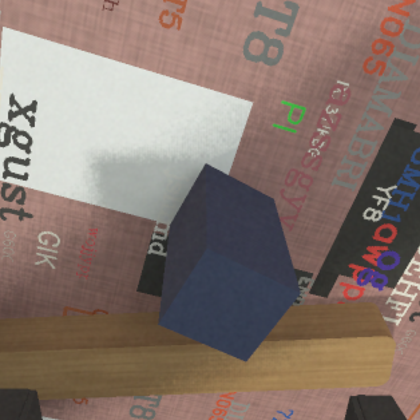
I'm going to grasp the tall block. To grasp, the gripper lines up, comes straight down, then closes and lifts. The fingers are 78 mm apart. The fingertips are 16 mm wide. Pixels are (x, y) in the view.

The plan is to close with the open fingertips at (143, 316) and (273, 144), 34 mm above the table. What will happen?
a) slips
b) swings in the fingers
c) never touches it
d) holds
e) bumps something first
d
